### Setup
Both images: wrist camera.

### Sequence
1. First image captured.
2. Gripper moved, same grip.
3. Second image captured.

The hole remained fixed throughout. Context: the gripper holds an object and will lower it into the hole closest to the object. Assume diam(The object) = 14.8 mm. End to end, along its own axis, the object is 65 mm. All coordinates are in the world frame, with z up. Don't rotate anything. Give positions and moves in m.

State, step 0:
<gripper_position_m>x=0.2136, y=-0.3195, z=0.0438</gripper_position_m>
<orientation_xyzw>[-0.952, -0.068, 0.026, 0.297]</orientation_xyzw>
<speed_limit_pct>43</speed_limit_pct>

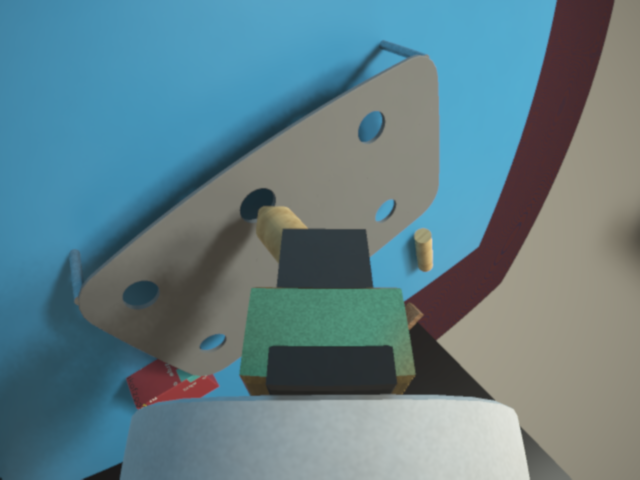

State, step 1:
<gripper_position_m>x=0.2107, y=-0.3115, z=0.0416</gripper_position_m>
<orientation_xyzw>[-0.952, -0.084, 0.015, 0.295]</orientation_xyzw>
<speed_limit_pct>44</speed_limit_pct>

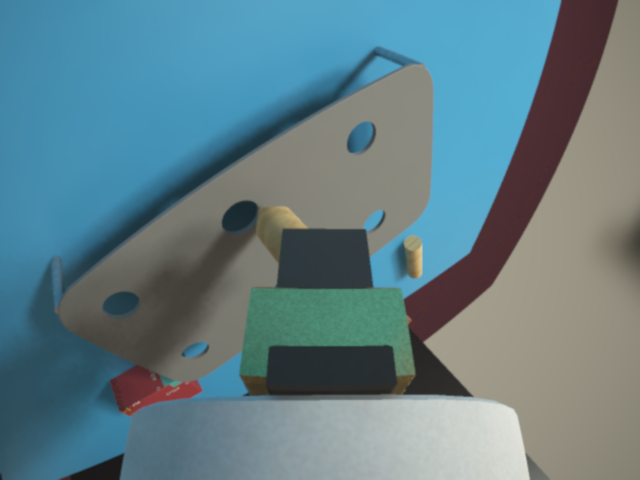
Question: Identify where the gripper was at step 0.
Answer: x=0.2136, y=-0.3195, z=0.0438
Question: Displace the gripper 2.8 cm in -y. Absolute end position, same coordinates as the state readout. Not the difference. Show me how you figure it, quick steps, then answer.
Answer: Now at x=0.2107, y=-0.3115, z=0.0416
Move by x=0.0000, y=-0.0280, z=0.0000
x: 0.2107 + 0.0000 = 0.2107
y: -0.3115 - 0.0280 = -0.3395
z: 0.0416 + 0.0000 = 0.0416
Final answer: x=0.2107, y=-0.3395, z=0.0416
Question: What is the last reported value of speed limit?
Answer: 44%
